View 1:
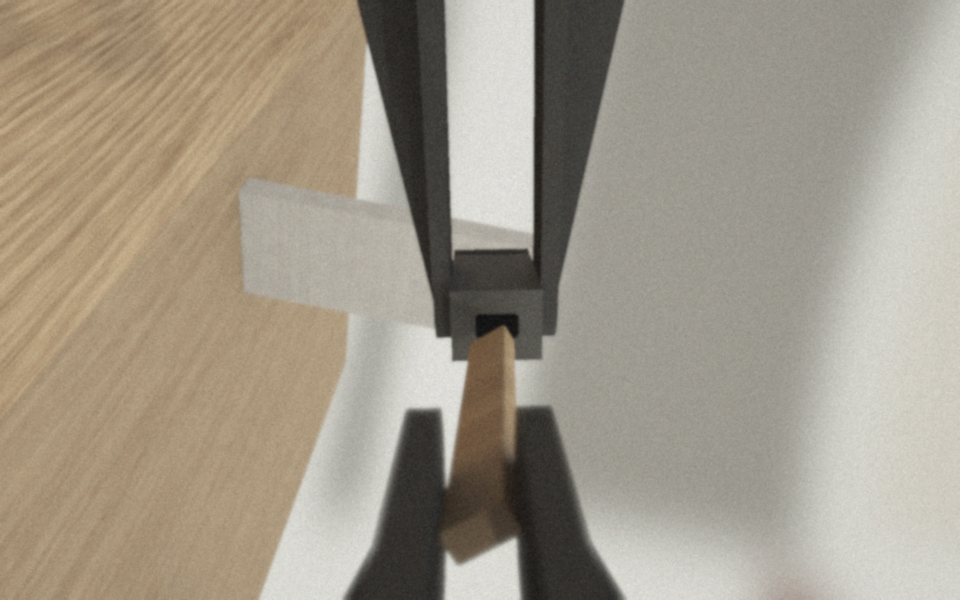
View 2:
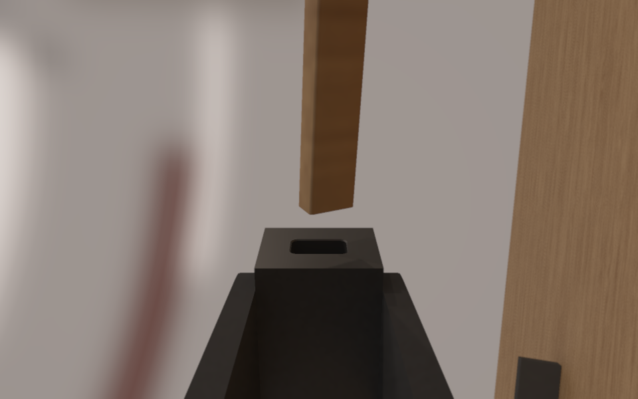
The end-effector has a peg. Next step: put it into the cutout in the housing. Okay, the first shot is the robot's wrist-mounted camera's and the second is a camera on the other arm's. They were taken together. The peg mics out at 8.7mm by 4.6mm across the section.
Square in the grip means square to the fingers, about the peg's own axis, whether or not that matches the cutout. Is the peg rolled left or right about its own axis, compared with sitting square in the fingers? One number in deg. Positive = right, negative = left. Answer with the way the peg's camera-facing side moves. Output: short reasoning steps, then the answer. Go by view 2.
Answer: Across its leading end, its midline runs from (303, 210) to (347, 202)
Square in the fingers, that would run from (300, 205) to (351, 207)
So it's rolled about 29° right
Answer: 29

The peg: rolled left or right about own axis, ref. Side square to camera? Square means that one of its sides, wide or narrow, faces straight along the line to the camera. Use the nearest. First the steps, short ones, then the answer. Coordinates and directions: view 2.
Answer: Across its leading end, its midline runs from (303, 210) to (347, 202)
Square to the camera, that would run from (300, 204) to (351, 207)
So it's rolled about 31° right
Answer: right

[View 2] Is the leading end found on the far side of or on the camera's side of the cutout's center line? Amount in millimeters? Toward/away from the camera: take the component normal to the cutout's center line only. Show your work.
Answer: View 2: leading end at (326, 206), cutout at (318, 246)
View 1: leading end at (492, 343), cutout at (496, 326)
Let g be the gap along the axis, d the offset away from view 2's camera, and s the offset to the right in view 2
s ≈ 1.2 mm
In view 2 it looks 6.9 mm out along the axis: 0.91 g + 0.42 d = 6.9
In view 1 it looks 3.7 mm out along the axis: 0.31 g + 0.95 d - 0.09 s = 3.7
Solving: g = 6.7 mm, d = 1.8 mm
Answer: 1.8 mm to the far side

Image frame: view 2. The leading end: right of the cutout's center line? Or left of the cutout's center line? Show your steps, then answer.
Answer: Leading end at (326, 206), cutout at (318, 246)
Gap along the axis ≈ 6.8 mm
Pushed straight in, it lands at (325, 242)
Its miss has a component of 6.9 px right
Scale that way ≈ 5.7 px/mm
Offset = 6.9 / 5.7 = 1.2 mm
Answer: right

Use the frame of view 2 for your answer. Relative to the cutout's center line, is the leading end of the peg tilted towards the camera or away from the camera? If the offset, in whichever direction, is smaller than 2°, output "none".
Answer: away

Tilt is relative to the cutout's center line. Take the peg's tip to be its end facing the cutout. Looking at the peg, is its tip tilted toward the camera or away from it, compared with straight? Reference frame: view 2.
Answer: away

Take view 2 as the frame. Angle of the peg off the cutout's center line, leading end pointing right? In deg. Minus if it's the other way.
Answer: -2

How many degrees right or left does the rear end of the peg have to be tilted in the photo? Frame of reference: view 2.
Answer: 2° left.

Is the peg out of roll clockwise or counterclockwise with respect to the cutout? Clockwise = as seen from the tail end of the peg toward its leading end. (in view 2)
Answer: counterclockwise

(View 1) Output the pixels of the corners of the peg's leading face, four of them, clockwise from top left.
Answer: (469, 344), (504, 325), (514, 343), (480, 362)

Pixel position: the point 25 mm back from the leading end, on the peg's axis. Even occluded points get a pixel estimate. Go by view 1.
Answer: (489, 382)

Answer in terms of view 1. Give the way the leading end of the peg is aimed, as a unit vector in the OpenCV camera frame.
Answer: [0.03, -0.22, 0.97]

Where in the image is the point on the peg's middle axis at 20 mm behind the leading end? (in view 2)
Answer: (332, 88)

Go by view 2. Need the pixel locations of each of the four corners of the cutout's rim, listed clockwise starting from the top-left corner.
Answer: (292, 239), (345, 239), (347, 253), (290, 253)

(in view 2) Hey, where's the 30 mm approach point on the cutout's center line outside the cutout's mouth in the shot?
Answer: (318, 67)

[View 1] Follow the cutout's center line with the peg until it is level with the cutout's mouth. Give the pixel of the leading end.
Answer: (491, 333)

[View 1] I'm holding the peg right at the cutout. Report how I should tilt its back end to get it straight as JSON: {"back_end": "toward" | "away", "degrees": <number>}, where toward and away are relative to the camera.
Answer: {"back_end": "away", "degrees": 3}
